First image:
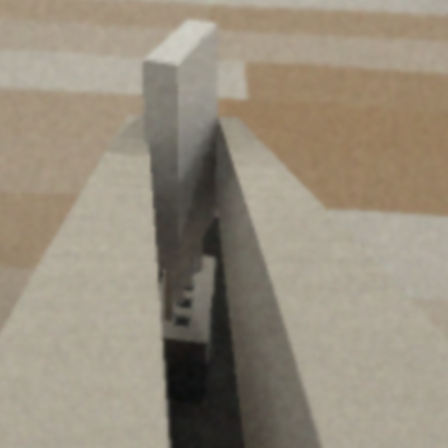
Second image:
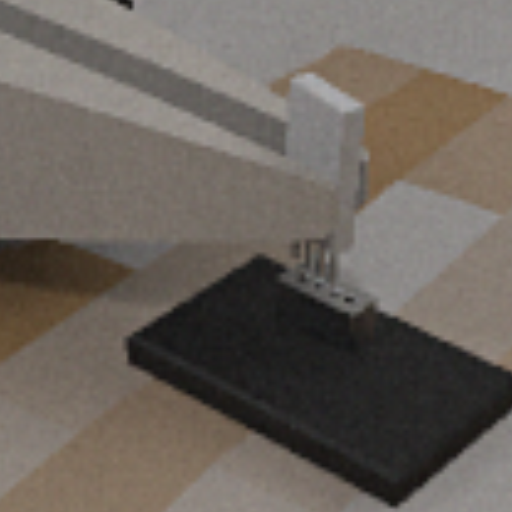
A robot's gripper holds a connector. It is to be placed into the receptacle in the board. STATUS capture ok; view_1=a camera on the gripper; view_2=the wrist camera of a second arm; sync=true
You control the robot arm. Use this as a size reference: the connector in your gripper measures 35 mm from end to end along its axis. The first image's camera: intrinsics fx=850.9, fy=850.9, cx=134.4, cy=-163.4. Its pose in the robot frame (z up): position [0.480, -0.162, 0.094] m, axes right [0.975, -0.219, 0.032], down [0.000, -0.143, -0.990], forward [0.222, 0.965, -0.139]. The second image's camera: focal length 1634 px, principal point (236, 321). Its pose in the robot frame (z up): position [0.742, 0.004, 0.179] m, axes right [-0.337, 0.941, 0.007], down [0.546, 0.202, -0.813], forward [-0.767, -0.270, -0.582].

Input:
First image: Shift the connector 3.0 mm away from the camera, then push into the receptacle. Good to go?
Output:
Not yet. Swing the connector's top 3 degrees right, pivoting on its tip. Twist it 16 degrees counterclockwise, as seen from its top. Then make that move, and slide it straight in.

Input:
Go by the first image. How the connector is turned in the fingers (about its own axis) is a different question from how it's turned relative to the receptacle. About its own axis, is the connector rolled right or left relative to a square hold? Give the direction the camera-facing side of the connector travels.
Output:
left
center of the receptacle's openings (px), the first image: (185, 293)
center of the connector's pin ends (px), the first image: (184, 293)
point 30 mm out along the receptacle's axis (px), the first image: (194, 85)
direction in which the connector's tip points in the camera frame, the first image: [0.01, 0.99, 0.13]
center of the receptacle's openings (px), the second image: (326, 288)
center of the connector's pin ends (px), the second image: (313, 271)
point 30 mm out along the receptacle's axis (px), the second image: (333, 140)
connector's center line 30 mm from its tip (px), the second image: (325, 119)
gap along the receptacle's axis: 2.3 mm
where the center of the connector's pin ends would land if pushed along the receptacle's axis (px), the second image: (313, 281)
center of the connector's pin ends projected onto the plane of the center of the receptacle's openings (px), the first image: (183, 308)

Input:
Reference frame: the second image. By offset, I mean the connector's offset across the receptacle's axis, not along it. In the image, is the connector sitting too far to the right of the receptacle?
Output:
No

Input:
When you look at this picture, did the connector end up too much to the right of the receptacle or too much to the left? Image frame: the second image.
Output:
left
